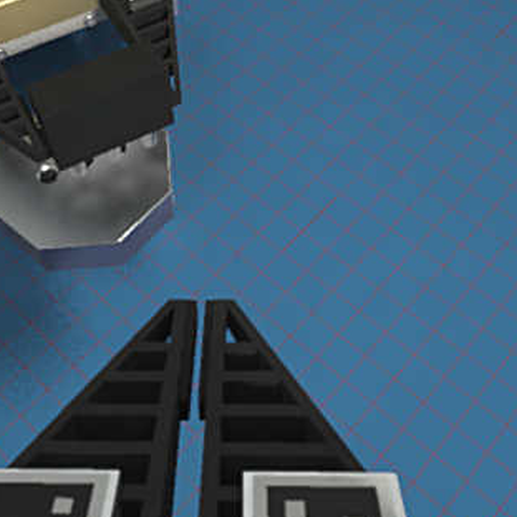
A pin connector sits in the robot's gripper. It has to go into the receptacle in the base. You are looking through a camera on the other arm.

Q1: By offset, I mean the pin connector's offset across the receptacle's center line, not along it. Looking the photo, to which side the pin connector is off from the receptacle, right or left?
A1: Right
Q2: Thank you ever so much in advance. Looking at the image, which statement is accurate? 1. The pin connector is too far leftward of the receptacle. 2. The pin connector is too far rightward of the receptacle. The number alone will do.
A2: 2
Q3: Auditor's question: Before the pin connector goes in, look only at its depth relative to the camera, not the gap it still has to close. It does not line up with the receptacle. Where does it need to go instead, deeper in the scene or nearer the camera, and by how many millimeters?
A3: Deeper in the scene, 5 mm
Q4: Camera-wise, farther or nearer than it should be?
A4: Nearer
